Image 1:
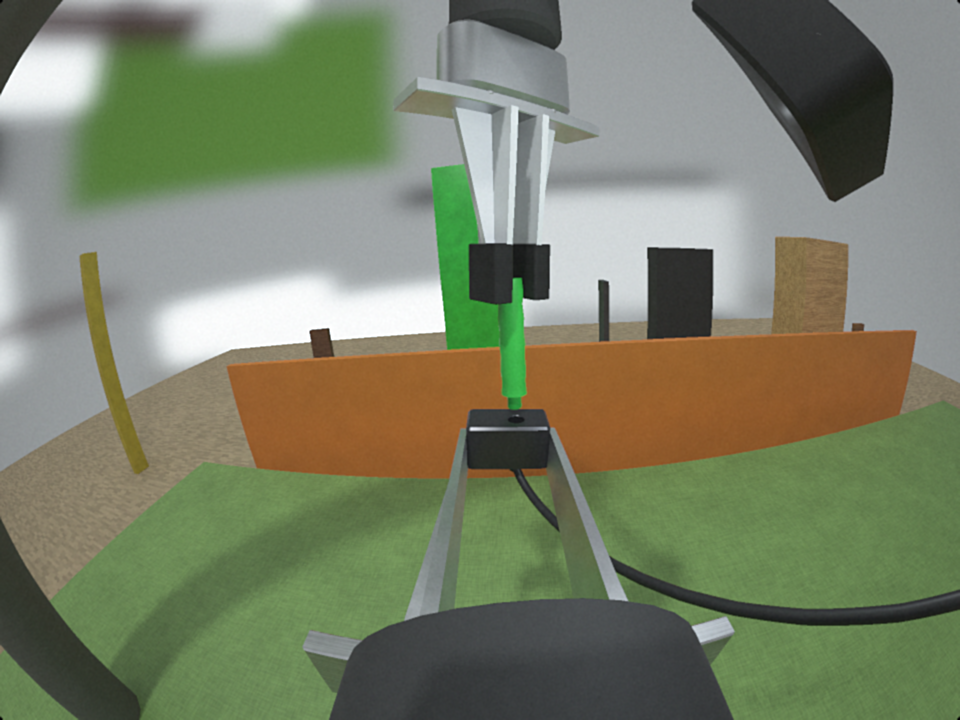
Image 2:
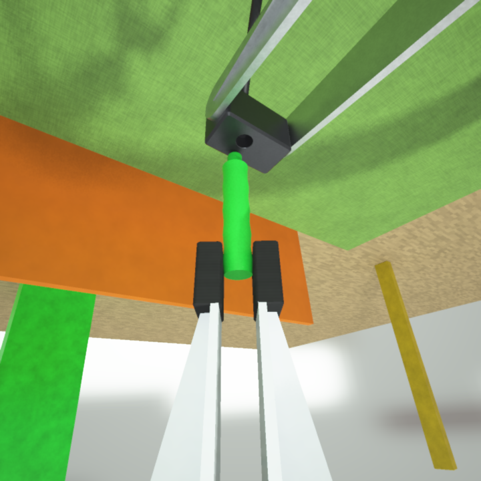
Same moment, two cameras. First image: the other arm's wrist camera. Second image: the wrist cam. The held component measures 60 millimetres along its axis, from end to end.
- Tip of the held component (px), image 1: (514, 407)
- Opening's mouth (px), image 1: (516, 419)
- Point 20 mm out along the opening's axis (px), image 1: (517, 378)
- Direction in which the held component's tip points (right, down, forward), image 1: [0.06, 0.97, 0.25]
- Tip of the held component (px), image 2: (234, 156)
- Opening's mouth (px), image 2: (244, 141)
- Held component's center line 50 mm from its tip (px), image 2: (237, 251)
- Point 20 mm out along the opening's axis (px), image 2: (245, 173)
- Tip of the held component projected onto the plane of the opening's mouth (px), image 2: (234, 153)
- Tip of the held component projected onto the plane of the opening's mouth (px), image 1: (514, 411)

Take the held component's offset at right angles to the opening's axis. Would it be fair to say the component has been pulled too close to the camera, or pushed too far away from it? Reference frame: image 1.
pushed

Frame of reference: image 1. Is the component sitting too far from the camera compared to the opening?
Yes

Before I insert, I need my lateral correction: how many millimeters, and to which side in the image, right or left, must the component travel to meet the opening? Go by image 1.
0.8 mm, right

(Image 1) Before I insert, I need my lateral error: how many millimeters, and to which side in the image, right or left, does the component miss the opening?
0.8 mm, left

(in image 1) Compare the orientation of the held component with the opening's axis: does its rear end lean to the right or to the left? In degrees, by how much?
Left, 3 deg

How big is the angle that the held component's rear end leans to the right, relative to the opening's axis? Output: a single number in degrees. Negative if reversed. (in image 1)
-3

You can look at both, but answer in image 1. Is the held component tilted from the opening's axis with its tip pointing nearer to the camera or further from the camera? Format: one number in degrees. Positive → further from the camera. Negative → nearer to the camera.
-3

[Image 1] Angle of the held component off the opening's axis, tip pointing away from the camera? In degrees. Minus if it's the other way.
-3
